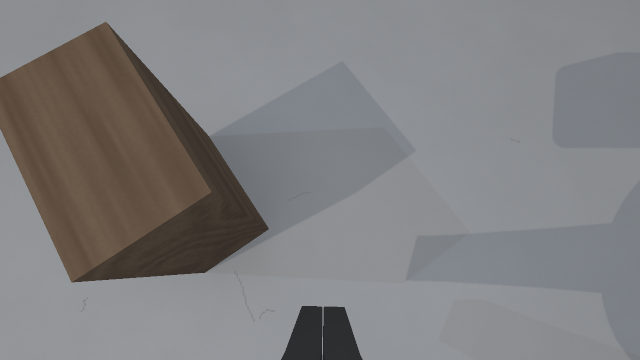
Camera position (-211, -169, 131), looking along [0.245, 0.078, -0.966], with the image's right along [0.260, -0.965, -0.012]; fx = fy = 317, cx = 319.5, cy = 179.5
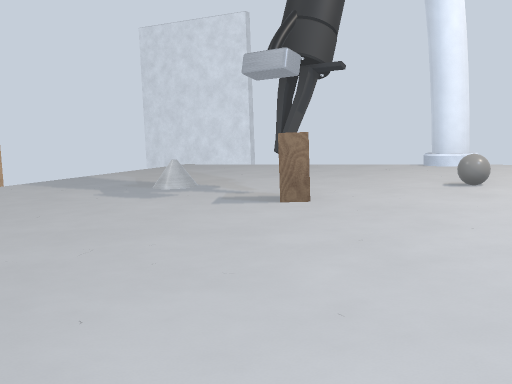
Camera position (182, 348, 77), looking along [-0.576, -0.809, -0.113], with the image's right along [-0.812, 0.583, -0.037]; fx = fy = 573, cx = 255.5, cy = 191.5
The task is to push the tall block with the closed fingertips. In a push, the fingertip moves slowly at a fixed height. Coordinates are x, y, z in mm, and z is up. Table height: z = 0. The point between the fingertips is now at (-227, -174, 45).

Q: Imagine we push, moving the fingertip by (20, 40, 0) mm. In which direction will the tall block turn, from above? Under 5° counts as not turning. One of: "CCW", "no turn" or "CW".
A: no turn

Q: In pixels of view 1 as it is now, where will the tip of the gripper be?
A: (199, 217)

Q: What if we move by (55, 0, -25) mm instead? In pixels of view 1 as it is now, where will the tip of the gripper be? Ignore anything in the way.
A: (361, 162)

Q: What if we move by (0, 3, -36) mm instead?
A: (314, 310)

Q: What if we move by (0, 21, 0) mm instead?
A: (241, 310)

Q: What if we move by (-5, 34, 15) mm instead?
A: (156, 330)

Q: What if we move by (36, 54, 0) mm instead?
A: (176, 149)

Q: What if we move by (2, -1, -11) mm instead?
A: (326, 320)

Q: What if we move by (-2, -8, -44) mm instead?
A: (340, 320)
